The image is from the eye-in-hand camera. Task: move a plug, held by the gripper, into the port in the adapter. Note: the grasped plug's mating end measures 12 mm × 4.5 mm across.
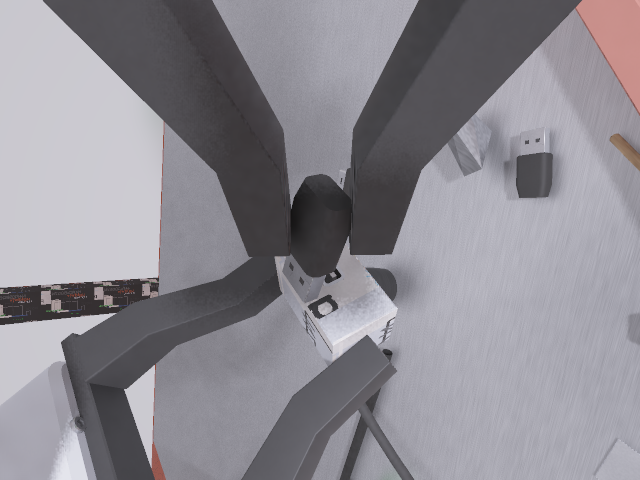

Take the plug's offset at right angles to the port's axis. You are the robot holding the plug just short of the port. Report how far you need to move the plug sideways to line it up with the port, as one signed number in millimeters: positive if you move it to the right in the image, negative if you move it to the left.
+6.9 mm
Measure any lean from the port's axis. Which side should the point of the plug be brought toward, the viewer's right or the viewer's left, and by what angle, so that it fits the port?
The viewer's right, 14°
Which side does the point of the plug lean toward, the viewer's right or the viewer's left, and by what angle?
The viewer's left, 14°
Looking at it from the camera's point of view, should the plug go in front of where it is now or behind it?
behind
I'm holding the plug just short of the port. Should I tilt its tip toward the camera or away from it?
Away from the camera.
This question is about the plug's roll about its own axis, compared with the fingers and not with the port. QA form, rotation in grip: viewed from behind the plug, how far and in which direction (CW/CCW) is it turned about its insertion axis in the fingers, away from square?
33° CCW
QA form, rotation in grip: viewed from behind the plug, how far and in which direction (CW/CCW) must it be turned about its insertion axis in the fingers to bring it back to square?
33° CW
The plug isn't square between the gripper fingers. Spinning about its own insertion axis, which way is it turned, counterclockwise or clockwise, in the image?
counterclockwise
